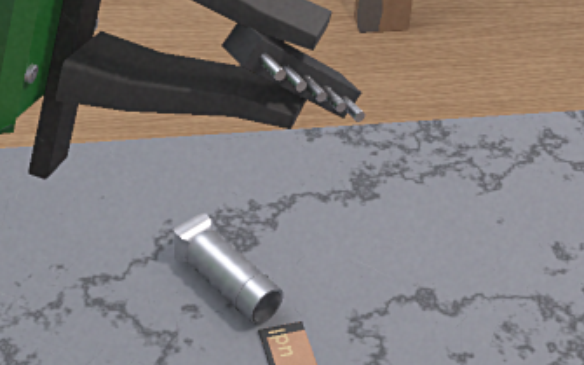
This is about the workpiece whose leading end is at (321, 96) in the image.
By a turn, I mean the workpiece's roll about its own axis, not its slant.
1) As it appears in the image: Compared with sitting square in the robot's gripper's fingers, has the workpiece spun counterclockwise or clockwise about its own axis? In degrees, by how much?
24 degrees clockwise

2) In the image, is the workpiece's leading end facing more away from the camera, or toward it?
Toward

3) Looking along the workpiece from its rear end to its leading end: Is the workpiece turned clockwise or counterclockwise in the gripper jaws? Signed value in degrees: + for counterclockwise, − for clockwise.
24

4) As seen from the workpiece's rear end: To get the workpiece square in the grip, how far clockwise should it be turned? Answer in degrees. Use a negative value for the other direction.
24
